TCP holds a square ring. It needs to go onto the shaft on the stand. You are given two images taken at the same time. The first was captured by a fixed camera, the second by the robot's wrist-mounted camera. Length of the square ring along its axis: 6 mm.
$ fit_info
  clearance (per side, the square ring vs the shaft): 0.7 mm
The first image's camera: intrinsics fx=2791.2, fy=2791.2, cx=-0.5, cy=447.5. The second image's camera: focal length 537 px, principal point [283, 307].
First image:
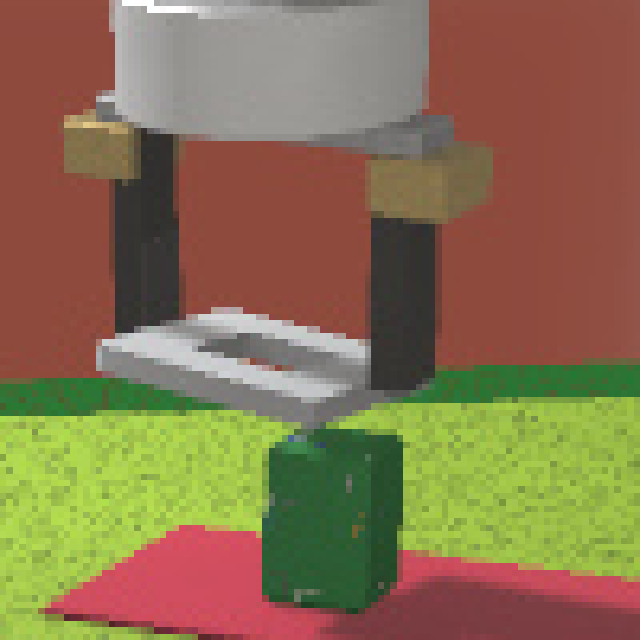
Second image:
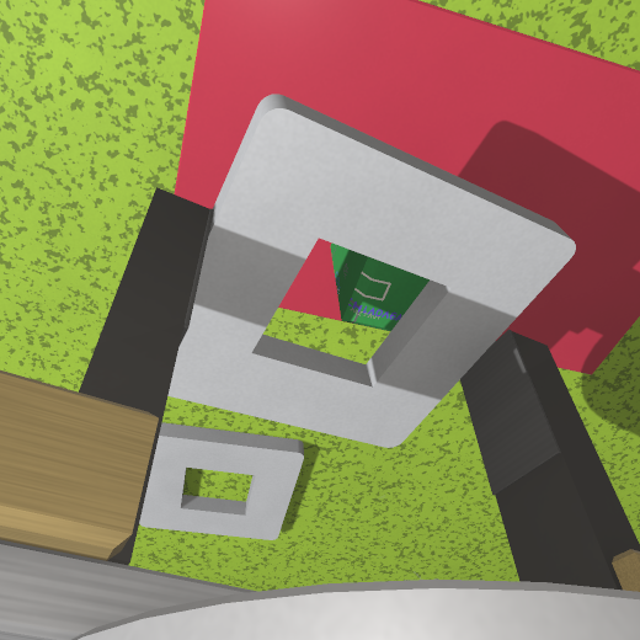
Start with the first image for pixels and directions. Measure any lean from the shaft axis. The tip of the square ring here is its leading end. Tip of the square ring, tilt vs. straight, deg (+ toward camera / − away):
-3°
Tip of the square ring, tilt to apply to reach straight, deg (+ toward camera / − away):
3°
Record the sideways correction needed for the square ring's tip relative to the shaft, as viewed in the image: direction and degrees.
Right, 5°
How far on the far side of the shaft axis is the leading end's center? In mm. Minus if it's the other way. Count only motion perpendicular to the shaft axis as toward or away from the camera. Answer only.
8
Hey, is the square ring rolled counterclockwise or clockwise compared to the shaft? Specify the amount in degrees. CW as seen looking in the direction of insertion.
Clockwise, 11°
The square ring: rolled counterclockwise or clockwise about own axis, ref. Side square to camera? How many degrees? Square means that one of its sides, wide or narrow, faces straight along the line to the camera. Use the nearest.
Clockwise, 29°
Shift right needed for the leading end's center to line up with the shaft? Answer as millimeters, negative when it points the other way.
17
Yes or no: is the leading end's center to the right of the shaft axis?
No
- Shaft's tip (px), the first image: [336, 437]
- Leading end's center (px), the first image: [264, 378]
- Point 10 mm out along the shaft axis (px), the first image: [337, 395]
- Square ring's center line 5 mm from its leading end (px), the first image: [267, 358]
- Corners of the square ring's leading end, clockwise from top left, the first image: [90, 369], [224, 333], [435, 386], [310, 429]
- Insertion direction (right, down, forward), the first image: [-0.01, 0.97, 0.22]
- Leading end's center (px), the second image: [342, 299]
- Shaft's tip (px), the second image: [416, 293]
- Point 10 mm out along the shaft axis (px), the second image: [426, 321]
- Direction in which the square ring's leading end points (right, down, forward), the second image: [-0.10, -0.62, 0.78]
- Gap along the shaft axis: 12 mm
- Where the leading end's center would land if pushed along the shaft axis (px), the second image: [337, 267]
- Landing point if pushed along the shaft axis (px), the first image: [263, 427]
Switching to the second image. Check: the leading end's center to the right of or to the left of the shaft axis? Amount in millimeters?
Left, 15 mm
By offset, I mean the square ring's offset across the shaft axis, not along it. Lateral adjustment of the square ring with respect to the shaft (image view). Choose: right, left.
Right
